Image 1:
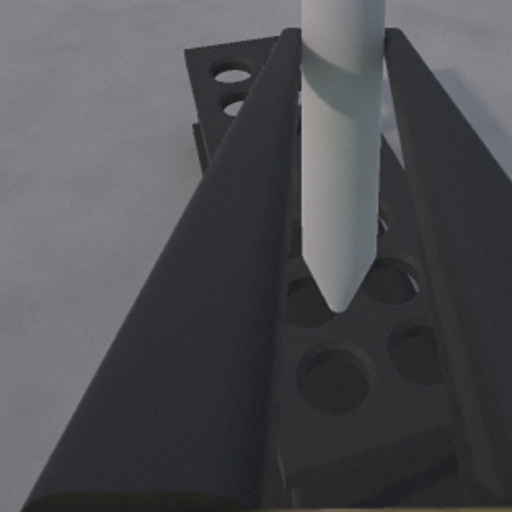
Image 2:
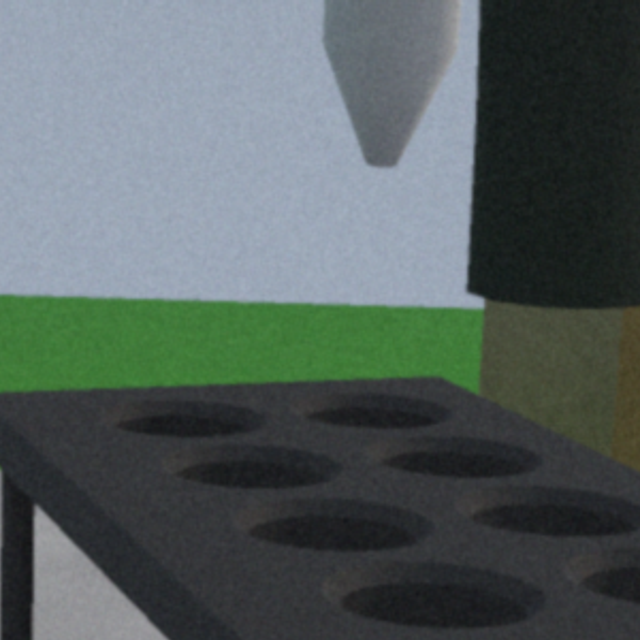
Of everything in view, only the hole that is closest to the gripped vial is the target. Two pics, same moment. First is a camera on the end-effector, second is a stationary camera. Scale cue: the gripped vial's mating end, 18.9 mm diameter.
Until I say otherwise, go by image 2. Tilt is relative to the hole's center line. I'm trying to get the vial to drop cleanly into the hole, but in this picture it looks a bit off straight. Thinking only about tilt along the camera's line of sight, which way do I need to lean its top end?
Away from the camera
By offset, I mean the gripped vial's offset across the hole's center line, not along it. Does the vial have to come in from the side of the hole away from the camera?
Yes
